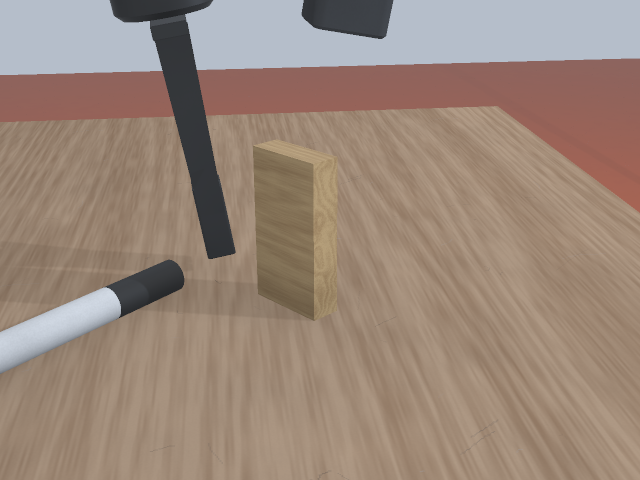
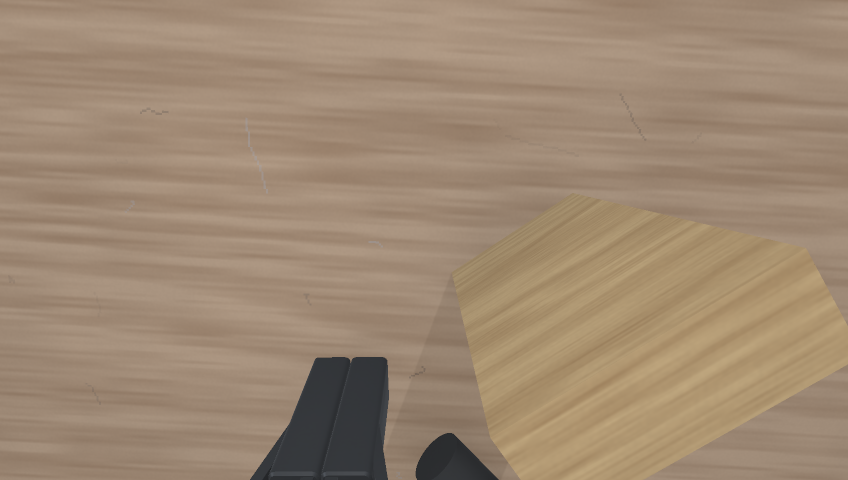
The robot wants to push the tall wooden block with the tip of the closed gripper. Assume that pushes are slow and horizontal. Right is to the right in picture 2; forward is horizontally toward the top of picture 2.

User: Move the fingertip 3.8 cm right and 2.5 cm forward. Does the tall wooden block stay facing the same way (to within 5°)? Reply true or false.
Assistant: true

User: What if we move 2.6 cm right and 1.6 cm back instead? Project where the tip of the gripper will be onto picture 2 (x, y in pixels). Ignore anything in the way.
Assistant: (444, 432)
